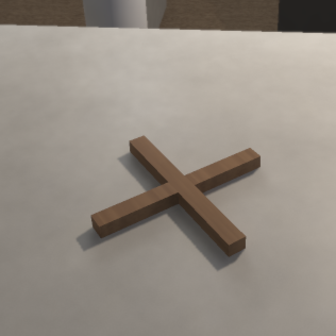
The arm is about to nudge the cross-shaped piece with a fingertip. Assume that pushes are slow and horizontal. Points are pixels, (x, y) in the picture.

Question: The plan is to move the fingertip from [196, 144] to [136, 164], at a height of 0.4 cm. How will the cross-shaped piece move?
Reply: It slides, and turns counterclockwise by about 20° (seen from above).
